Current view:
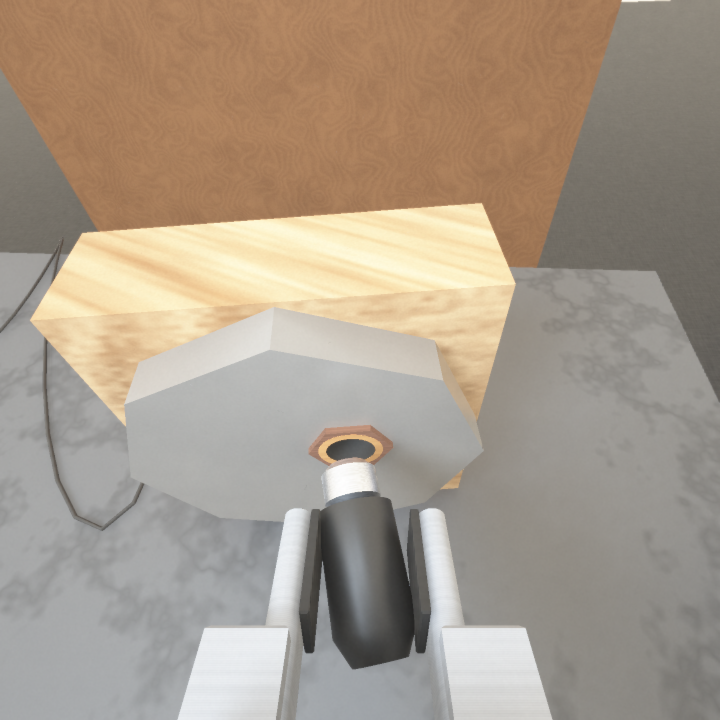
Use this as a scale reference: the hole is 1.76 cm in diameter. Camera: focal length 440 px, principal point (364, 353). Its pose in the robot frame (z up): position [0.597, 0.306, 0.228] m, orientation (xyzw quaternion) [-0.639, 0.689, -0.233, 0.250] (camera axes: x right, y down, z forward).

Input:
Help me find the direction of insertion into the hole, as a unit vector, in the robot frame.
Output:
[1.00, 0.00, 0.00]
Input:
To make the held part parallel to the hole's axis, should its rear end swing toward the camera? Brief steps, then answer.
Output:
If it were straight, the held part would be seen about 64° from end-on
It's seen about 70° from end-on
Its rear end leans 70 - 64 = 6° away from the camera, so its tip points toward the camera
Answer: yes
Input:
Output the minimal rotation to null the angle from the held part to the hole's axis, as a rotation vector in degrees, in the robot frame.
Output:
[0, 6, -7]
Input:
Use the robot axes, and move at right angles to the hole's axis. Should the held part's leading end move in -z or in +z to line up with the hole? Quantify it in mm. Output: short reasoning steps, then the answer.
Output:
Move right ≈ 1.4 mm, along [0.00, -1.00, -0.06]
Move away from the camera ≈ 11.5 mm, along [0.00, 0.06, -1.00]
z: 1.4 × -0.06 + 11.5 × -1.0 = -11.6 mm
Answer: -z, 11.6 mm
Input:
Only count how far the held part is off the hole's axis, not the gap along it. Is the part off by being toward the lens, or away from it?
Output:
Toward the lens, 11.5 mm.
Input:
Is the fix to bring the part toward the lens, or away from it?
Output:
Away from the lens, 11.5 mm.
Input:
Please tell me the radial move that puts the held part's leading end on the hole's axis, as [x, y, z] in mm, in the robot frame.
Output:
[0.0, -0.8, -11.6]
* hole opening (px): (350, 450)
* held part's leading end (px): (347, 465)
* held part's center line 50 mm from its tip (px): (378, 650)
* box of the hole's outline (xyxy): [326, 438, 375, 462]
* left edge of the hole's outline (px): (326, 452)
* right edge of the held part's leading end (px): (365, 461)
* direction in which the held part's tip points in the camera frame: [-0.19, -0.82, 0.55]
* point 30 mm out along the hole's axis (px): (354, 537)
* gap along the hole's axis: 11.0 mm
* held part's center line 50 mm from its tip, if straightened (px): (353, 652)
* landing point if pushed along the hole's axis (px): (346, 434)
